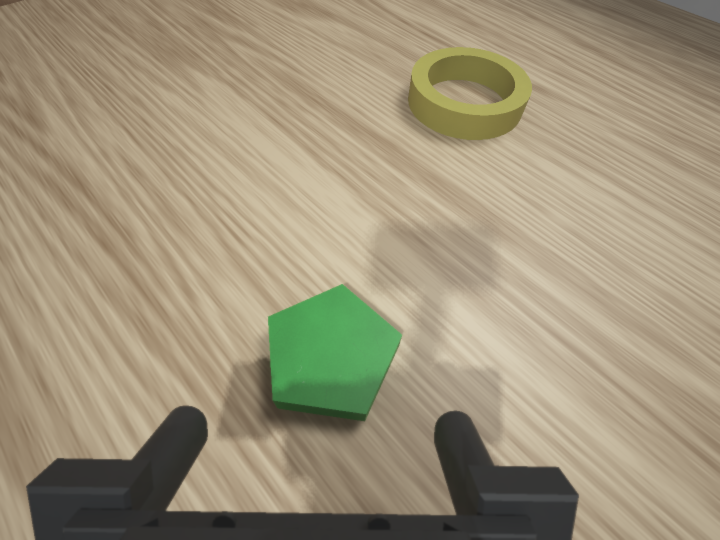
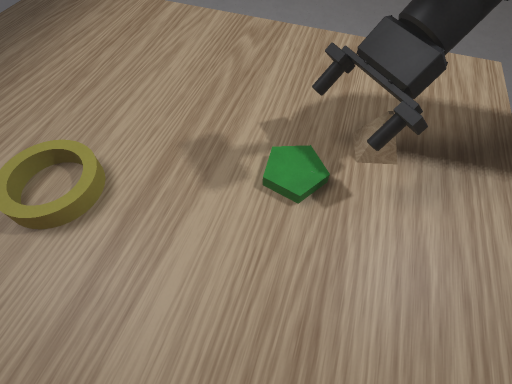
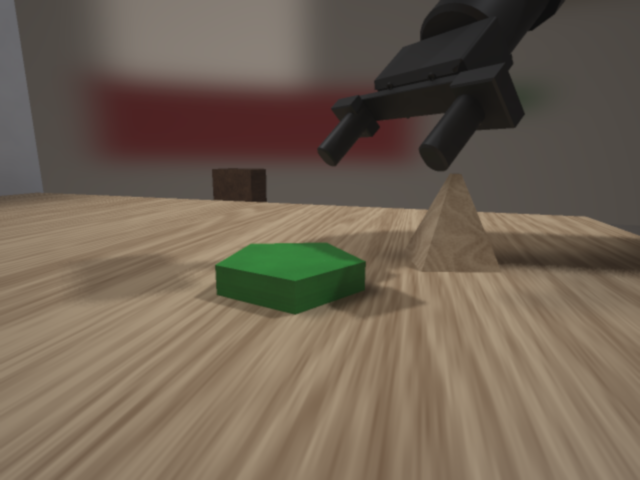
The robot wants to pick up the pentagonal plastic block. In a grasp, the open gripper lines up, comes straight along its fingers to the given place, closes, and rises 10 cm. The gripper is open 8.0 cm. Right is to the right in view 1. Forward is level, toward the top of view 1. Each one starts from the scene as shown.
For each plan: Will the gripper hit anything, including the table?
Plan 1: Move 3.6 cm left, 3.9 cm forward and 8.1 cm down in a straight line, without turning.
Yes.
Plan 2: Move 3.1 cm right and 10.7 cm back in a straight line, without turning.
No.
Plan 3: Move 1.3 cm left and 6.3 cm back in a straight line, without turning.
No.
